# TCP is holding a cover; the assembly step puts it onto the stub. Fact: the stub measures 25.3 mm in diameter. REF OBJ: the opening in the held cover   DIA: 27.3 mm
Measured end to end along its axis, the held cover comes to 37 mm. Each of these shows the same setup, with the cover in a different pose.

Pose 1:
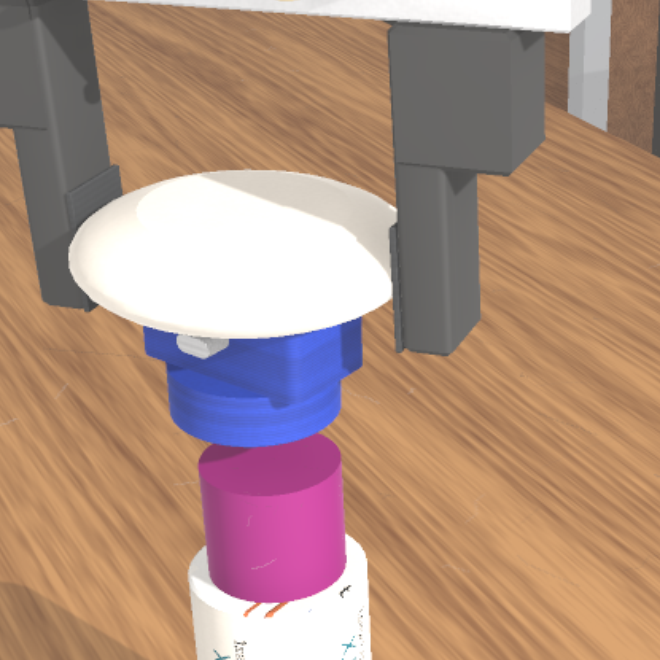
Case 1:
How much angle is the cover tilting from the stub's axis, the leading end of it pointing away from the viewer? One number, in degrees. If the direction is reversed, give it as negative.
1
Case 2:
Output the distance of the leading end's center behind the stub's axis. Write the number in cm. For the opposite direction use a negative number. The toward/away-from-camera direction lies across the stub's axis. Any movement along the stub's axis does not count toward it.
0.14
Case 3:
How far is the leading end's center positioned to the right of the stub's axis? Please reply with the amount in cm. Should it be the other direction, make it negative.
-0.17

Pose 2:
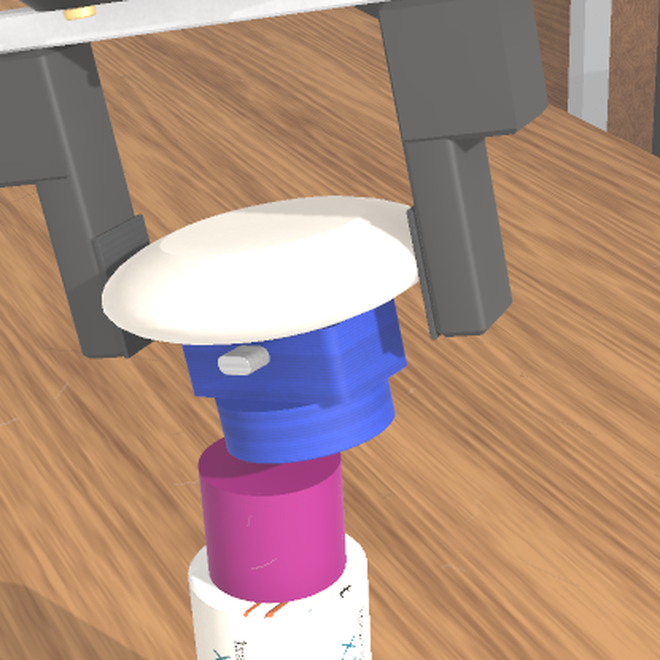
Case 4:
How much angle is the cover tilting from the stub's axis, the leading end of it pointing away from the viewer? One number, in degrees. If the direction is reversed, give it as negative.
-9
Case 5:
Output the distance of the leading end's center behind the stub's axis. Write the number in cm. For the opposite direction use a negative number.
-0.39
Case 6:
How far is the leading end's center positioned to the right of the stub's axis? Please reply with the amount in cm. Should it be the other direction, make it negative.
0.76

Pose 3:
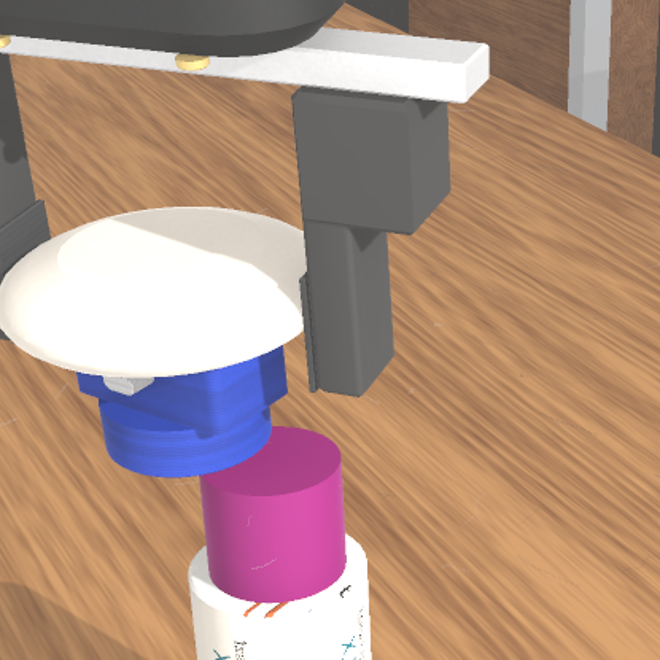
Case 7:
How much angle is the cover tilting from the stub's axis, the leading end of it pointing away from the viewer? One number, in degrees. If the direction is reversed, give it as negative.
1
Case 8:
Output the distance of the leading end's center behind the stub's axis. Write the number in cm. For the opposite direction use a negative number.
1.04
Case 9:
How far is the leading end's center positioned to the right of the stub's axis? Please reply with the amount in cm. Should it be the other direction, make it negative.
-1.38
